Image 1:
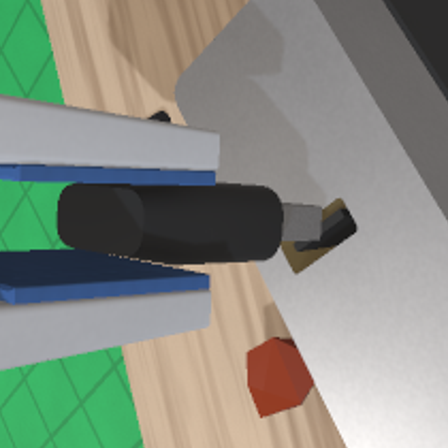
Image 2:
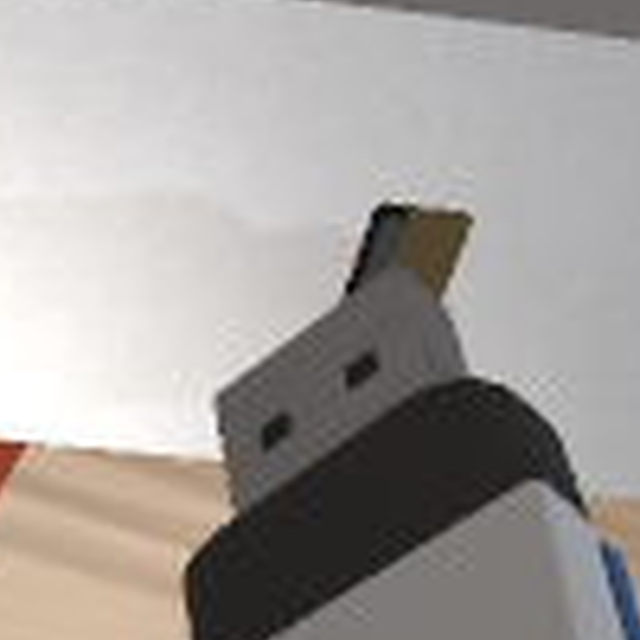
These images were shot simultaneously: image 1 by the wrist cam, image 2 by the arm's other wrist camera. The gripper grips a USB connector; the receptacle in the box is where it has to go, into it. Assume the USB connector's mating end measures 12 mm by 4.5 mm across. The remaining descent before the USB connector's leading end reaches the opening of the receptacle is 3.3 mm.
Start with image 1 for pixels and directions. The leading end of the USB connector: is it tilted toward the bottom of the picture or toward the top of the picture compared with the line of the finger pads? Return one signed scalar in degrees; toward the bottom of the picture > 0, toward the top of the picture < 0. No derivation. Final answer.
0.8

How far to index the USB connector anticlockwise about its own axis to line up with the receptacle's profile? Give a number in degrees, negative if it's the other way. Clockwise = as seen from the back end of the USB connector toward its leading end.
35.9

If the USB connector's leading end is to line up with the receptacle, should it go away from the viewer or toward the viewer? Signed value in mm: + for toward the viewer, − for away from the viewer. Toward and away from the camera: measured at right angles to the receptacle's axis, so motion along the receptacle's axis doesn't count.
2

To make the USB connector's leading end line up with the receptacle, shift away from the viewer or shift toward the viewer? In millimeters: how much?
toward, 2 mm

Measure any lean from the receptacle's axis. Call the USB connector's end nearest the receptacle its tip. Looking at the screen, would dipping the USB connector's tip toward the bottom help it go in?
No

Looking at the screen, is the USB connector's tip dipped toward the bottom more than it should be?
Yes

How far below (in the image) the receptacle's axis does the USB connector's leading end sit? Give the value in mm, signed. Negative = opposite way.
-3

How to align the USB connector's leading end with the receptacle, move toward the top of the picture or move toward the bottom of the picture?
down

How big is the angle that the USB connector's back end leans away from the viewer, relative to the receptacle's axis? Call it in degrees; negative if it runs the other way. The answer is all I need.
-2.0

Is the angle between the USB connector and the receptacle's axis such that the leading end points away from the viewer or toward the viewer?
away
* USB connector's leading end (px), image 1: [285, 219]
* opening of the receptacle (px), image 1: [317, 237]
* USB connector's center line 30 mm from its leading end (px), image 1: [119, 219]
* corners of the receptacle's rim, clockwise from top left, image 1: [278, 243], [340, 195], [359, 230], [295, 276]
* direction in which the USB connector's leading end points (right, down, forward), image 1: [0.74, 0.02, 0.67]
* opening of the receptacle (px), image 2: [390, 304]
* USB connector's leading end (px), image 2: [329, 353]
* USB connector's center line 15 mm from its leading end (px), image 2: [380, 559]
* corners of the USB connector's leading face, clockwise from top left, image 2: [209, 394], [396, 258], [452, 311], [266, 444]
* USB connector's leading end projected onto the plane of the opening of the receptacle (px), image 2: [318, 310]
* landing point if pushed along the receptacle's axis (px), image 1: [300, 217]

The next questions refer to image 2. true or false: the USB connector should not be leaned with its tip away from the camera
true

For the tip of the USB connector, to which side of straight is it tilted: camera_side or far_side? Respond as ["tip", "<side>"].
["tip", "far_side"]
